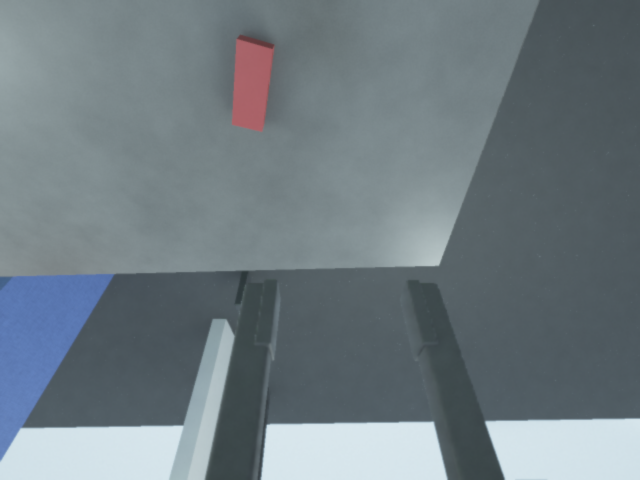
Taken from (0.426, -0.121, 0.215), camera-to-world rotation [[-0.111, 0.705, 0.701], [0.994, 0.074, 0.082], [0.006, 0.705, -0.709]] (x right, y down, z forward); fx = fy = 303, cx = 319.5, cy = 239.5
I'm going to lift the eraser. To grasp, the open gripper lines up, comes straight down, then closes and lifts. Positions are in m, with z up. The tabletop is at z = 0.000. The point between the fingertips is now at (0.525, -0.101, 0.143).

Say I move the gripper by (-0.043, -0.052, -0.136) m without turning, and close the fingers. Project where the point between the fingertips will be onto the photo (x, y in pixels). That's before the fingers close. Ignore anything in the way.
(255, 59)

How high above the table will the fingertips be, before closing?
0.007 m

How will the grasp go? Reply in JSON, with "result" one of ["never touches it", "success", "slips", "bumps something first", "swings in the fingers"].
{"result": "success"}
